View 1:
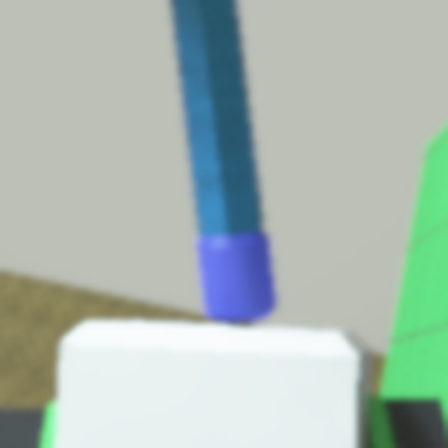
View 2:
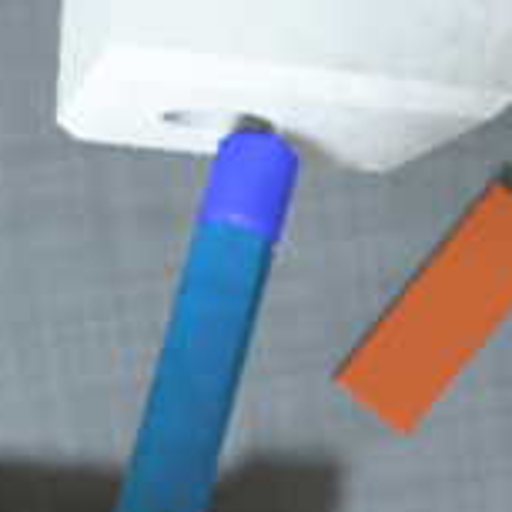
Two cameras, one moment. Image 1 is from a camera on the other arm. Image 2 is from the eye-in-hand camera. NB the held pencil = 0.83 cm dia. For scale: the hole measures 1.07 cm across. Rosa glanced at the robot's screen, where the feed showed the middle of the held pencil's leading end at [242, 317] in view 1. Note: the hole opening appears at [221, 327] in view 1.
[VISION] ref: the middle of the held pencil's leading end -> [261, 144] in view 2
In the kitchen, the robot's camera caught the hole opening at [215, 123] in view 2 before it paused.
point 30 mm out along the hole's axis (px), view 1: [232, 61]
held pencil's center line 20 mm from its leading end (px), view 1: [221, 144]
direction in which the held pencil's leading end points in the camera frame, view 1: [0.12, 0.99, 0.04]
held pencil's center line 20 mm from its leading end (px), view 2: [209, 334]
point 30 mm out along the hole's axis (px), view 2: [199, 433]
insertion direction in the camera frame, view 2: [0.05, -1.00, -0.01]
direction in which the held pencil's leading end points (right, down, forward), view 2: [0.26, -0.95, 0.18]
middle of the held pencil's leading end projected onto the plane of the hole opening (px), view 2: [261, 132]
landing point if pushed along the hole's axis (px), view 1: [241, 328]

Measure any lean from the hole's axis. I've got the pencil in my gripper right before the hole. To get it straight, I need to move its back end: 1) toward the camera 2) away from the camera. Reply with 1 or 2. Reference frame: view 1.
2

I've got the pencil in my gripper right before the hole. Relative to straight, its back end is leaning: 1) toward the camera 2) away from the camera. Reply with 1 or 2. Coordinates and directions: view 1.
1

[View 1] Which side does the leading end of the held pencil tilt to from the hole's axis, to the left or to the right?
right

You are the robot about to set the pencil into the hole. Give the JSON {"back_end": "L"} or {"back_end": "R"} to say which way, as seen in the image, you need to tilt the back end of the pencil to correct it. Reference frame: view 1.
{"back_end": "R"}

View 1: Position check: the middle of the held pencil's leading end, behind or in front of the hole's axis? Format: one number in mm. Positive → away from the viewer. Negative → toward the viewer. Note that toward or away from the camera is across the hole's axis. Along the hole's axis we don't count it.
5

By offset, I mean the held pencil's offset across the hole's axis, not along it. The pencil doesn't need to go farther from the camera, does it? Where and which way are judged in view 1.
No, it doesn't.

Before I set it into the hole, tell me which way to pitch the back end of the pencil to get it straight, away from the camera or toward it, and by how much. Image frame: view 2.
Away from the camera by 10.8°

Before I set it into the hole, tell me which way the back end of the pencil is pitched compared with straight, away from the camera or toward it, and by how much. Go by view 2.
Toward the camera by 10.8°
